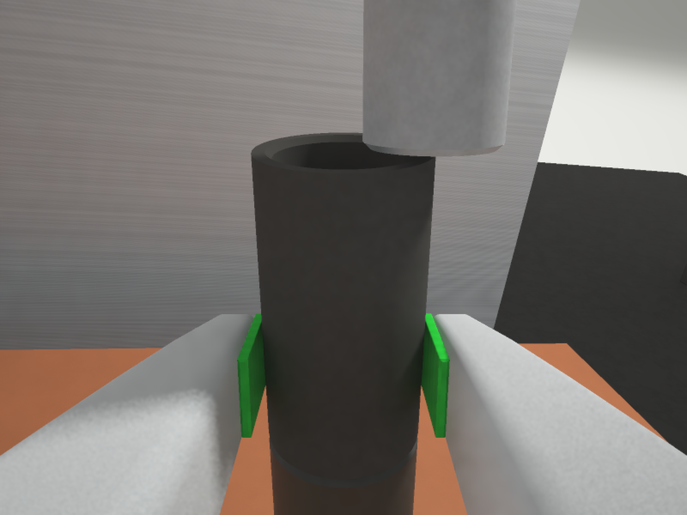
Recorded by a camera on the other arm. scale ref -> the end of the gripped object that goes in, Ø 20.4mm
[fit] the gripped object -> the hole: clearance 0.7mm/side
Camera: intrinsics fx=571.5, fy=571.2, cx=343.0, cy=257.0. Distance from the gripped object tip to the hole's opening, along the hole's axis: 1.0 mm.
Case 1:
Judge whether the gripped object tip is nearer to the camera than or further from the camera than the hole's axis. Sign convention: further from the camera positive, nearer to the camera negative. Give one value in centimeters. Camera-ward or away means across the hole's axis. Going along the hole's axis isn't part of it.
-0.22

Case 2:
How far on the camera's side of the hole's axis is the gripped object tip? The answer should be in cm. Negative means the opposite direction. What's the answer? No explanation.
0.22

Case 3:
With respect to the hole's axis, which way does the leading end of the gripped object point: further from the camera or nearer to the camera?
Nearer

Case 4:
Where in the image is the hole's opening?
(343, 150)

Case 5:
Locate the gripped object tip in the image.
(432, 147)

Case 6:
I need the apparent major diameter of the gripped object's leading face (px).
127

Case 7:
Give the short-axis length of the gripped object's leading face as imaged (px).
15

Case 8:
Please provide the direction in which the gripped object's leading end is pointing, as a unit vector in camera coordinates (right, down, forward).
[0.00, 0.95, 0.30]

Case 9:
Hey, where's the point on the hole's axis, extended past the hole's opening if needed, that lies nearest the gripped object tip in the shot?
(343, 143)

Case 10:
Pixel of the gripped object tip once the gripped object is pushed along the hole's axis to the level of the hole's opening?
(431, 154)

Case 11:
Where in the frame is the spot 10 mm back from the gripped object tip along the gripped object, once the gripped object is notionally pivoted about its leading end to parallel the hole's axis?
(436, 76)
